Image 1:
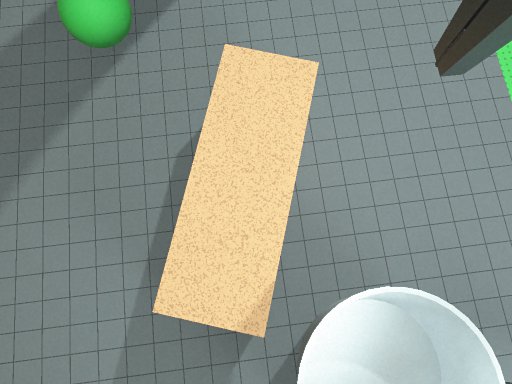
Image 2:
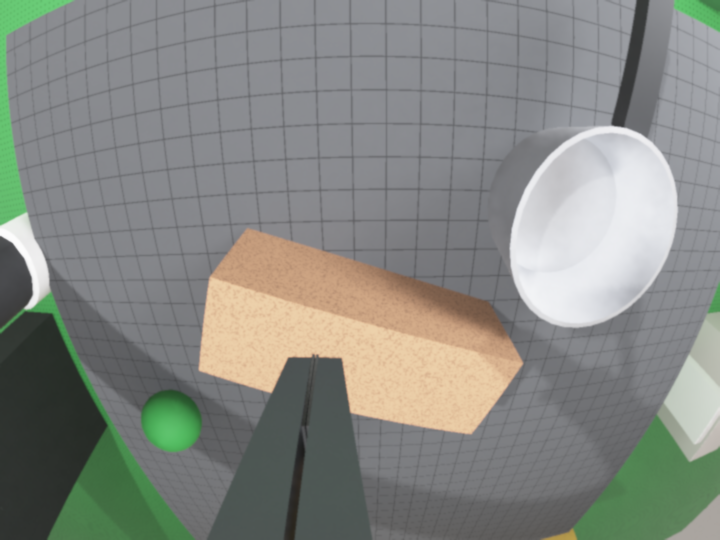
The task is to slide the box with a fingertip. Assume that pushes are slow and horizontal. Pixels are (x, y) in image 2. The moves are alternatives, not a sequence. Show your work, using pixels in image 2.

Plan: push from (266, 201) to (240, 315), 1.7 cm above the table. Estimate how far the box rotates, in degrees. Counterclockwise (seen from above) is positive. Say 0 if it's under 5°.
Center of mass: (360, 335)
Looking along the push, its line passes 8.8 cm right of the center of mass.
Pushing on the right turns it counterclockwise.
Answer: 31

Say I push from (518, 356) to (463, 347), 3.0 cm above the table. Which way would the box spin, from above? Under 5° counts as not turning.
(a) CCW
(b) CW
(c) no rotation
Center of mass: (360, 335)
The line of the push goes through the center of mass.
That leaves almost no lever to turn it.
Answer: c

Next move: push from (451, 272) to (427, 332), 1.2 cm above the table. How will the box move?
Center of mass: (360, 335)
Looking along the push, its line passes 5.6 cm left of the center of mass.
Pushing on the left turns it clockwise.
Answer: It slides, and turns clockwise by about 25° (seen from above).
